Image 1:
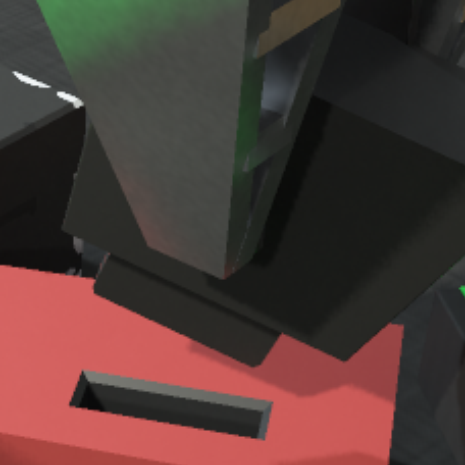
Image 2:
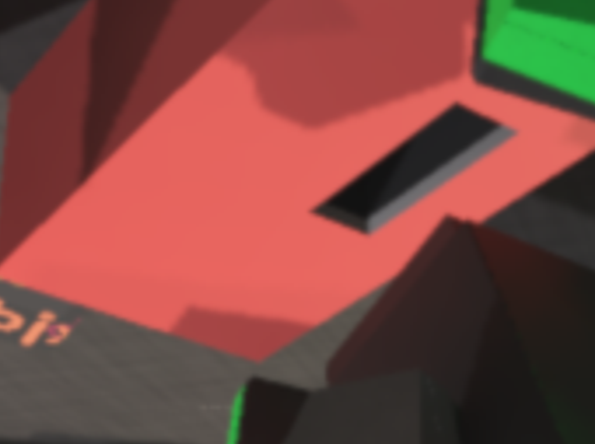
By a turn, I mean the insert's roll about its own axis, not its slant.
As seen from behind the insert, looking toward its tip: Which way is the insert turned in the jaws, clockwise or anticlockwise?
anticlockwise
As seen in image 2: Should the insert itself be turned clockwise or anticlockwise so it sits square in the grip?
clockwise
